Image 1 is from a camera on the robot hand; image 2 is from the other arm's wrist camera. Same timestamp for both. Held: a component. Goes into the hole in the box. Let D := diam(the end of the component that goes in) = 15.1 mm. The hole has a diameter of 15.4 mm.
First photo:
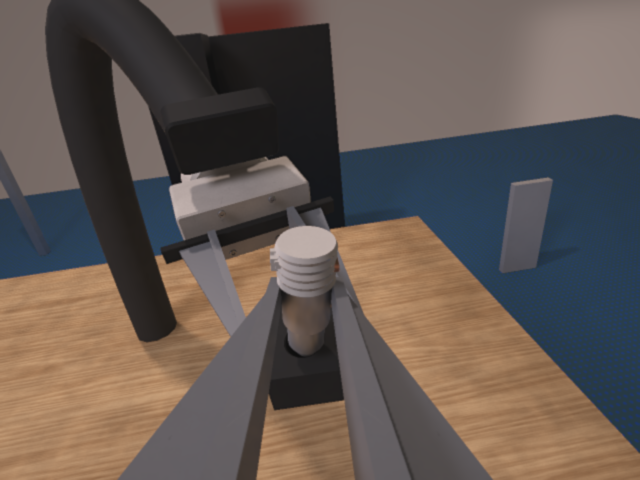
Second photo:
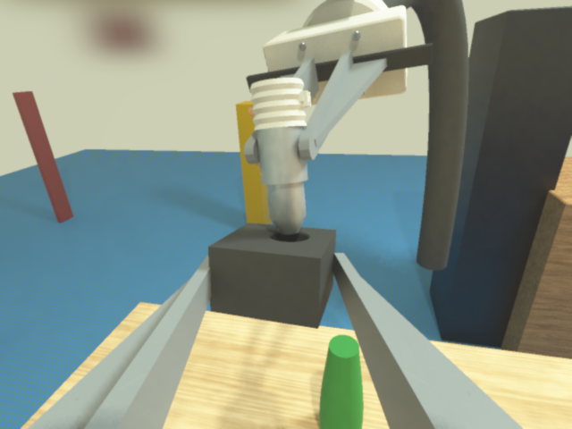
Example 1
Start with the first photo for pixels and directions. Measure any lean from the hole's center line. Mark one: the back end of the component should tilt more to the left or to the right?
left
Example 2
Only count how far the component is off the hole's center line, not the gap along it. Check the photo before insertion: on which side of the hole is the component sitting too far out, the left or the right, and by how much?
The right, 1.0 mm
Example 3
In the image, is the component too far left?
No
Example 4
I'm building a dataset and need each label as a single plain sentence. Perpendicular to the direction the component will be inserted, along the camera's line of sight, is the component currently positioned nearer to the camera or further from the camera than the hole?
It is positioned nearer to the camera.
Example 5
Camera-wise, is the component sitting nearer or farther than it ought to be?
nearer
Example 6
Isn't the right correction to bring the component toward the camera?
No
